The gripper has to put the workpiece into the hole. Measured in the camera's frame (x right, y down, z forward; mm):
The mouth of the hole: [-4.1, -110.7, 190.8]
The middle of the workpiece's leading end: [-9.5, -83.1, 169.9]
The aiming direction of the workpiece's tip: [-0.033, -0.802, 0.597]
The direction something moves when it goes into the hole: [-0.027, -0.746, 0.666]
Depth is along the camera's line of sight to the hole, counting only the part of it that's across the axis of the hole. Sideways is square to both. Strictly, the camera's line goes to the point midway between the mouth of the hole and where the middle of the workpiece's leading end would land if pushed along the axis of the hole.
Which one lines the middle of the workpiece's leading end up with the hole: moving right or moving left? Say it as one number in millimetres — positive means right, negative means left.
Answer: 6.2

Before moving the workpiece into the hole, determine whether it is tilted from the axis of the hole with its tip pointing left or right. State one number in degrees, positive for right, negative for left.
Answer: 0

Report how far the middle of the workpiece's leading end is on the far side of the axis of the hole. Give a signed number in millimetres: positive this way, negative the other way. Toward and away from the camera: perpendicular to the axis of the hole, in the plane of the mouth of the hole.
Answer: 2.9

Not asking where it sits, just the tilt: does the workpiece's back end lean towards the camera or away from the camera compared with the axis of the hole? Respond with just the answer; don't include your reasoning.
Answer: away
